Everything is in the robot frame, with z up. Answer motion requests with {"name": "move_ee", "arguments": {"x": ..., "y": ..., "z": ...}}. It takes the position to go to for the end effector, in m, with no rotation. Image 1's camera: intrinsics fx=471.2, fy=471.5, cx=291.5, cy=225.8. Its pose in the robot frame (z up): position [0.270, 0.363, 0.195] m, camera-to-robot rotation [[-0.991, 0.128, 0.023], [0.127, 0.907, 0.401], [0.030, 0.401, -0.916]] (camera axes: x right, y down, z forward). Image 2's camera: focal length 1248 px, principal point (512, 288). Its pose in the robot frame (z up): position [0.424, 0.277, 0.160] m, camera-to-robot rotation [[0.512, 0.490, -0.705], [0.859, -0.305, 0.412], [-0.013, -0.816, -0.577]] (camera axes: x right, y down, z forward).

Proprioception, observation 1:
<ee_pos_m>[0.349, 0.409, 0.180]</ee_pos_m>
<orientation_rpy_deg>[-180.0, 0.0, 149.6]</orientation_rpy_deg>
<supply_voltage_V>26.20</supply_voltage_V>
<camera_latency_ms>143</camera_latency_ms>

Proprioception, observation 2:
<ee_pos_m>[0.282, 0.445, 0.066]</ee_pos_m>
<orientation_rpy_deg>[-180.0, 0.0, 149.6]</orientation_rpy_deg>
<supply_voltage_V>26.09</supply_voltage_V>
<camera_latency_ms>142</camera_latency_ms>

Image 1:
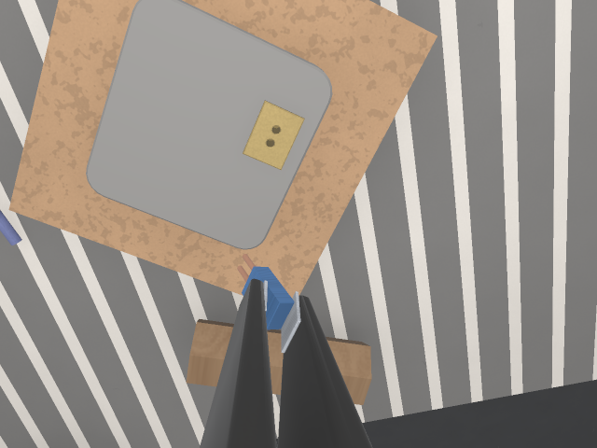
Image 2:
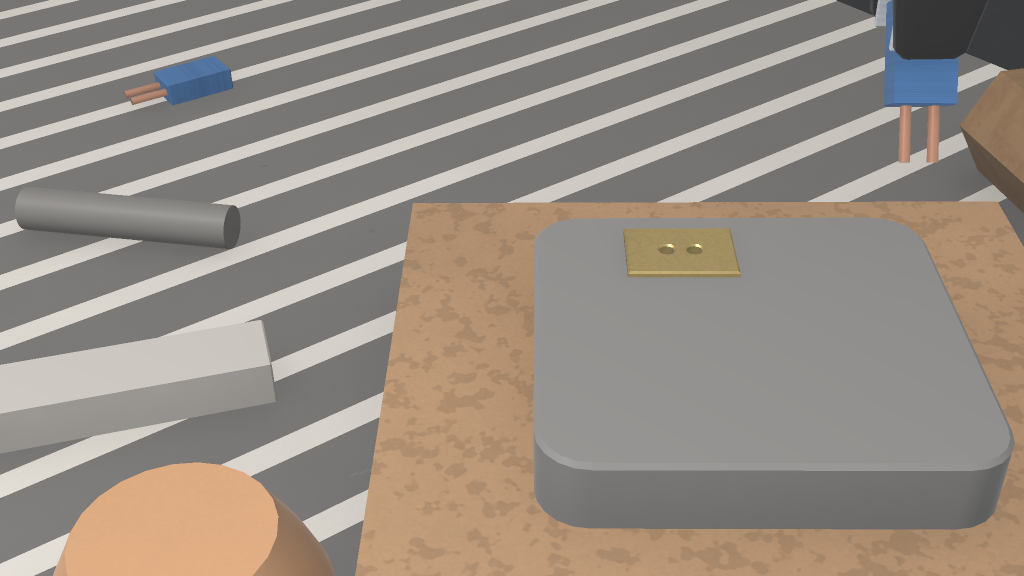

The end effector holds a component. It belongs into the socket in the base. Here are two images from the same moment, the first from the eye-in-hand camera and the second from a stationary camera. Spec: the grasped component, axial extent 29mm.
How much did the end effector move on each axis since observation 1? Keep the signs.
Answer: [-0.067, 0.036, -0.114]
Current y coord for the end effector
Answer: 0.445 m
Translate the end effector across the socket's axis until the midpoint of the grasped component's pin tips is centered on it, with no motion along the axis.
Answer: {"name": "move_ee", "arguments": {"x": 0.265, "y": 0.406, "z": 0.066}}
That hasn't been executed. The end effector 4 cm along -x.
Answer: {"name": "move_ee", "arguments": {"x": 0.242, "y": 0.445, "z": 0.066}}
